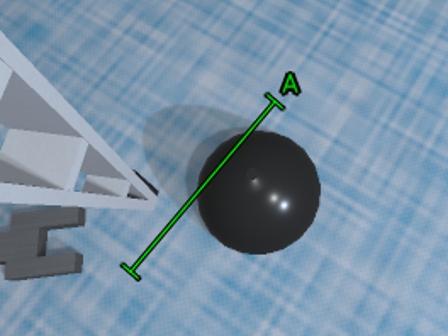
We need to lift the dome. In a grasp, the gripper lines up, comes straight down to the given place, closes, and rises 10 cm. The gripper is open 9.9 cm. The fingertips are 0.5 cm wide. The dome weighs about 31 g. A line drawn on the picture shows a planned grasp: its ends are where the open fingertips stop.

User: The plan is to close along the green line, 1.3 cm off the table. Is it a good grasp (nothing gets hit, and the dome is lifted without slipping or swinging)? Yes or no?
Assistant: No
